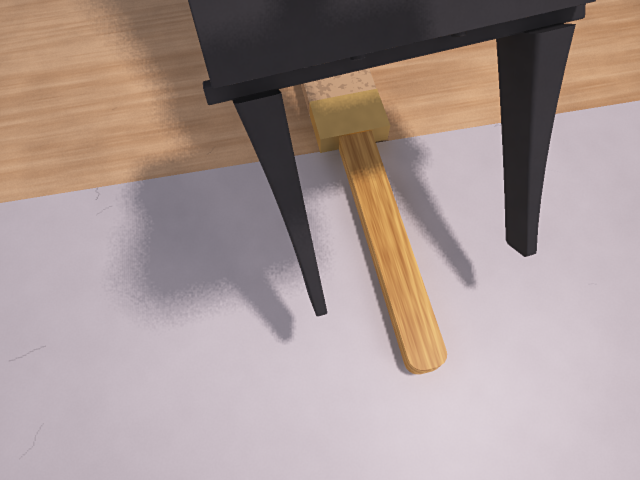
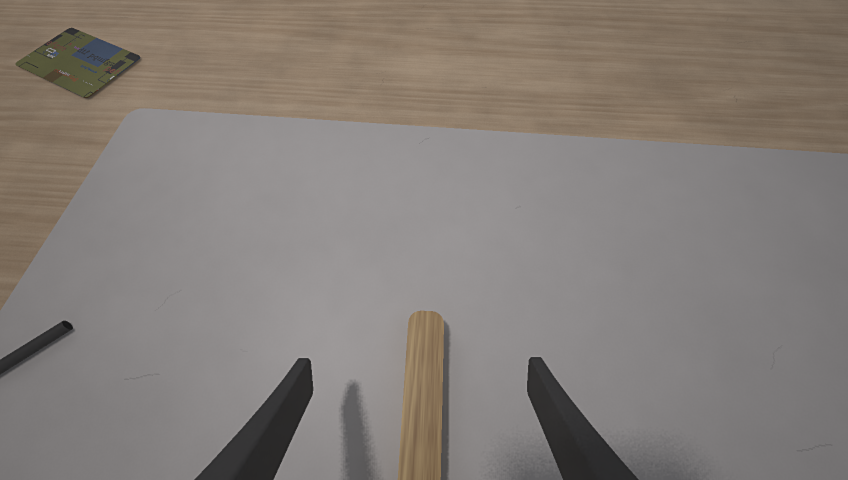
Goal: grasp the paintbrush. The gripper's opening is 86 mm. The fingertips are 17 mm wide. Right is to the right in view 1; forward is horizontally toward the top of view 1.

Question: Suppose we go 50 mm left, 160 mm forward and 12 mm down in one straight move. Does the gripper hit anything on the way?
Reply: No
